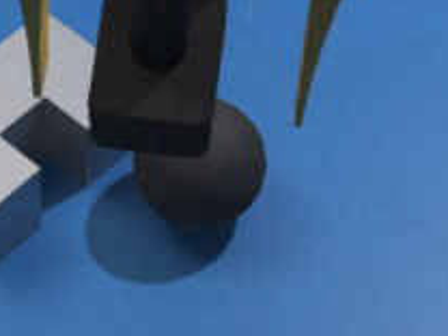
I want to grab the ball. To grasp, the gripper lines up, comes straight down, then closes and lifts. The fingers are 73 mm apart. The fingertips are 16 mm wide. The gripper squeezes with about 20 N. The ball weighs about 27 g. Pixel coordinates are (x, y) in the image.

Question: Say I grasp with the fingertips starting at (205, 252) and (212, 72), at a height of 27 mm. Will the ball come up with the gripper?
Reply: Yes
